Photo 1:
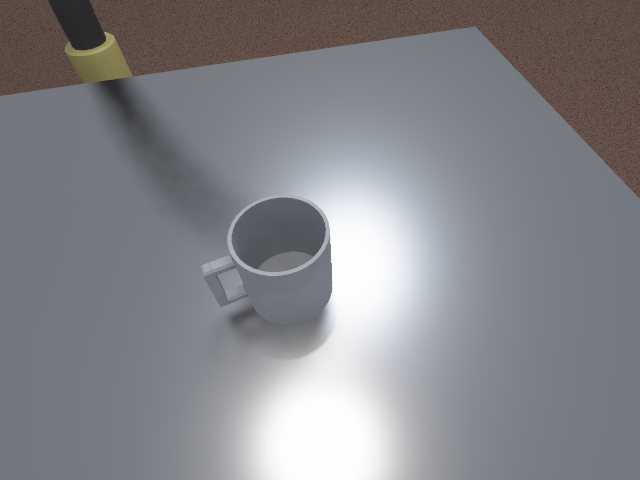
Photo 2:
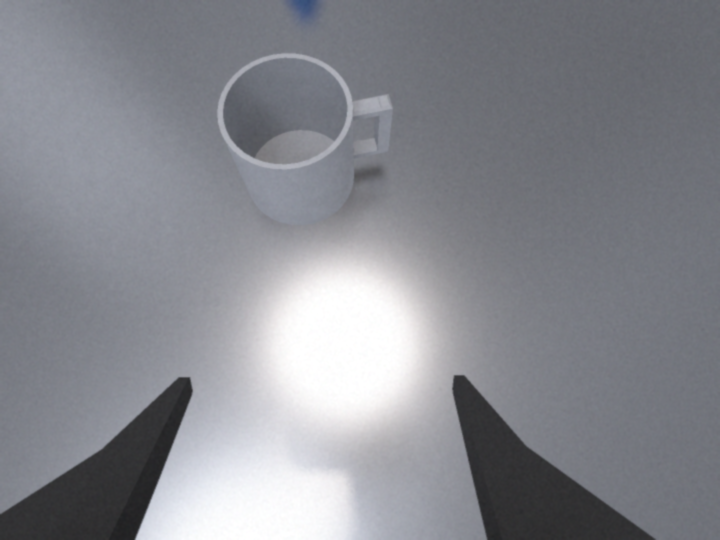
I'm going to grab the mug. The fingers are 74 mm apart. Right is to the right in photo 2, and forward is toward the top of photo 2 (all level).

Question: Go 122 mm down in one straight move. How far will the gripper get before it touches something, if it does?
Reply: All the way
